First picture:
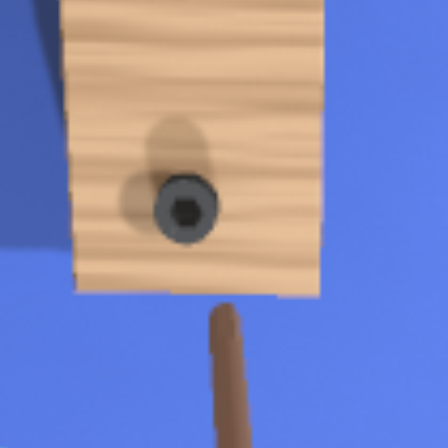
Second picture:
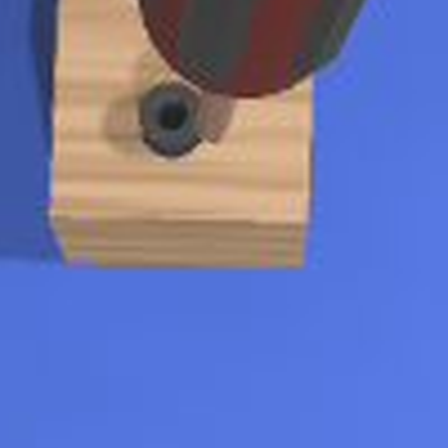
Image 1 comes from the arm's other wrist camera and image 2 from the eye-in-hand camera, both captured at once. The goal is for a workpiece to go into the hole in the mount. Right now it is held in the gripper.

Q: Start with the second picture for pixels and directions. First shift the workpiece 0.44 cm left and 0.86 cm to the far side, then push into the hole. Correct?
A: Not yet. Swing the workpiece's back end 3° left and 9° to the far side, pivoting on its leading end. Then make that move, and guide it straight in.

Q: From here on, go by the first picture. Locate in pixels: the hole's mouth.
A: (185, 212)

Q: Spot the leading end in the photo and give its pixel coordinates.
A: (224, 316)

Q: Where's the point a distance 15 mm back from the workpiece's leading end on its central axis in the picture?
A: (228, 373)

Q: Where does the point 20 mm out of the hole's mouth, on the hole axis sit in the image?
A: (171, 251)

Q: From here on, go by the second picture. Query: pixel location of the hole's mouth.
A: (170, 113)

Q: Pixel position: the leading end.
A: (211, 127)

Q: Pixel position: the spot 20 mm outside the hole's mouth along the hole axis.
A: (160, 48)

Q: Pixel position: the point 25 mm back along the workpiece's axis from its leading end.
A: (224, 75)

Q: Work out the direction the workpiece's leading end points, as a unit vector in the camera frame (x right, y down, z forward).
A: [-0.03, -0.08, 1.00]

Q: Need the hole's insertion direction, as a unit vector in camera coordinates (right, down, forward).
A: [0.05, 0.07, 1.00]

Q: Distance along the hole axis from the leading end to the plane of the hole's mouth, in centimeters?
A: 1.79 cm

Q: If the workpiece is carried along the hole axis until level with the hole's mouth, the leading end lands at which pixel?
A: (216, 179)

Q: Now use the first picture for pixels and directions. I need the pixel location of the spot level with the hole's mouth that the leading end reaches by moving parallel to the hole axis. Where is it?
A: (232, 277)

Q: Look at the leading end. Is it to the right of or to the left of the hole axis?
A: Right

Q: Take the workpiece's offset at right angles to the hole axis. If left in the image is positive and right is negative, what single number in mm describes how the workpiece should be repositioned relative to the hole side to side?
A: +5.5 mm

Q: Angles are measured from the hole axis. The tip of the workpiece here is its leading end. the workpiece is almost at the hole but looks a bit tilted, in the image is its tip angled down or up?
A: its tip is angled up.

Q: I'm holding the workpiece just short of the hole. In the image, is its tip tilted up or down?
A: Up
